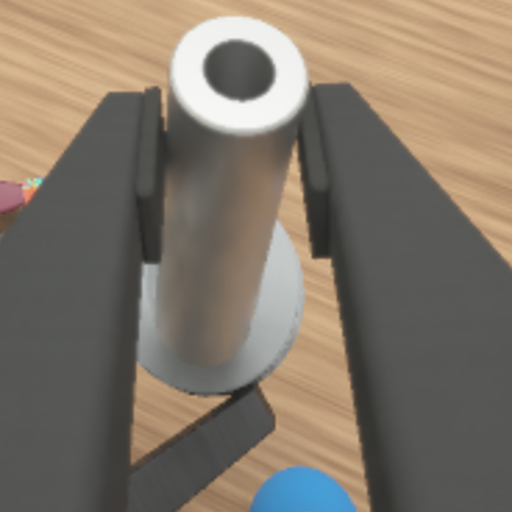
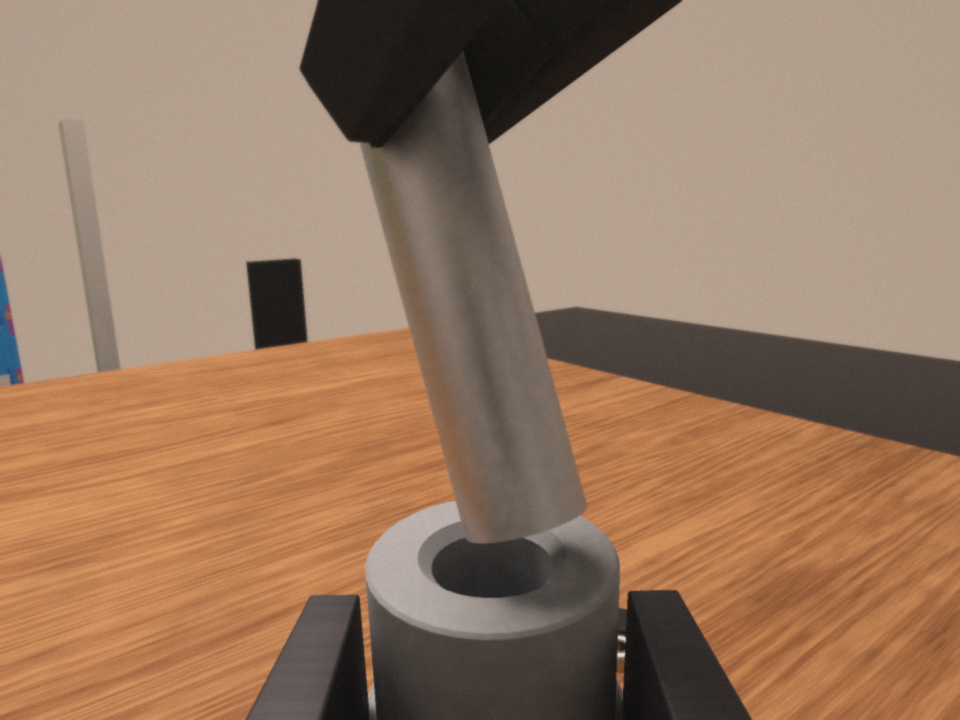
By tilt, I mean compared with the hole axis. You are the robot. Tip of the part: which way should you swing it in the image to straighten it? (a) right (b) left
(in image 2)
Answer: b
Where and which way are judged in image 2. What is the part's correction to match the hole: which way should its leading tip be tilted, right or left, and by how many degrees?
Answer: Left, 14 degrees
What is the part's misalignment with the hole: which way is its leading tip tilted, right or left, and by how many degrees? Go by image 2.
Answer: Right, 14 degrees
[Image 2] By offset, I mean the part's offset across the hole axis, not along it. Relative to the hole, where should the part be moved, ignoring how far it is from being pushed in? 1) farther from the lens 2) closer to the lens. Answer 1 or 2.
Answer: 1
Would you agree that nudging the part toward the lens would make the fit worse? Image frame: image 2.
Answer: Yes
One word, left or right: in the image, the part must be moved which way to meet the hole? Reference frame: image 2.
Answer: left
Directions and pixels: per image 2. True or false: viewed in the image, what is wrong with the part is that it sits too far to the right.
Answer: True
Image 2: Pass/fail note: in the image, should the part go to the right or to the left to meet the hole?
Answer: To the left
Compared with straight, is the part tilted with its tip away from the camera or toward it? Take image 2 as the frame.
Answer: It's tilted with its tip toward the camera.
